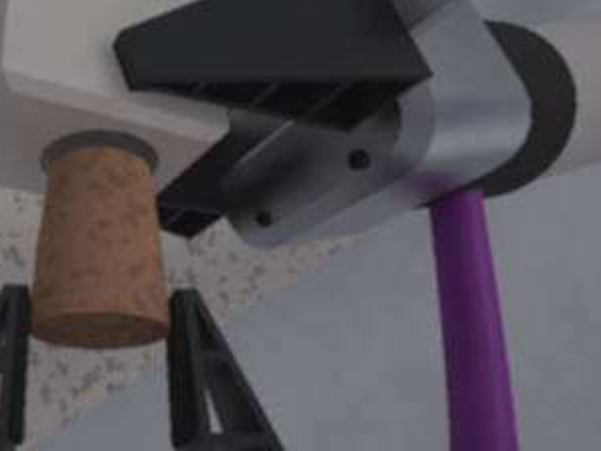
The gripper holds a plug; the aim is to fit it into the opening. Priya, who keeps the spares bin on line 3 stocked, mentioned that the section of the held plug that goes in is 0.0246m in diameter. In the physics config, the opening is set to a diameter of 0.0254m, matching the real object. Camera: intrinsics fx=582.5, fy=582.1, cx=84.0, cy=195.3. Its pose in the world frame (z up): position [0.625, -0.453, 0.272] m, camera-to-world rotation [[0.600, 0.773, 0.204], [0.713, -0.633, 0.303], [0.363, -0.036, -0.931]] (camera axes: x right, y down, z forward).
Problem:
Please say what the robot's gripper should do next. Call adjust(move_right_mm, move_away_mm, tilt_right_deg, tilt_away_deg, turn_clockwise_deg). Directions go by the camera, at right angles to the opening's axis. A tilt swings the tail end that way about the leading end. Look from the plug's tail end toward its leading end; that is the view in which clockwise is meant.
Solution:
adjust(0.0, 0.1, 1, 0, 0)
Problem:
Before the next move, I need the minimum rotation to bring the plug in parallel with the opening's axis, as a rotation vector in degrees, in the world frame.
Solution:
[0, 0, 0]
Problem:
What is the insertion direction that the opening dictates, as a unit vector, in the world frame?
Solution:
[-0.58, 0.70, -0.41]
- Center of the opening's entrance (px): x=99, y=163
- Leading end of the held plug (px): x=99, y=174
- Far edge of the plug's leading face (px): x=99, y=198
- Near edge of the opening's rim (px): x=98, y=129
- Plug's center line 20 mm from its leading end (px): x=99, y=263
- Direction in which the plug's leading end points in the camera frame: [0.01, -0.88, 0.47]
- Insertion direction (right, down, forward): [0.00, -0.88, 0.47]
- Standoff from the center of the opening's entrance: 2.8 mm
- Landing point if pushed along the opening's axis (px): x=99, y=163
